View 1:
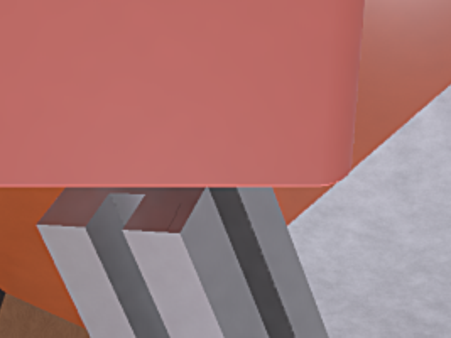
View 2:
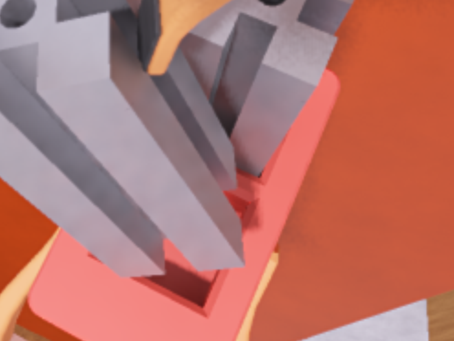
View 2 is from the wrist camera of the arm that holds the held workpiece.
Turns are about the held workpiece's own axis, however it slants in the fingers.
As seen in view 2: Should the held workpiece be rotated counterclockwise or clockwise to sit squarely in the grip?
Counterclockwise
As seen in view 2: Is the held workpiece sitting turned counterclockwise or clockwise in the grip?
Clockwise
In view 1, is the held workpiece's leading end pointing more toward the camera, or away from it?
Toward
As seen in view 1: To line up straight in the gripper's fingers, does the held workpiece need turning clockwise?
Yes
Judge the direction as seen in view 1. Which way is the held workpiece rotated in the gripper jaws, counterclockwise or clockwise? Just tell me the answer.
Counterclockwise
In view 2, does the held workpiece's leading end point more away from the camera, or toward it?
Away
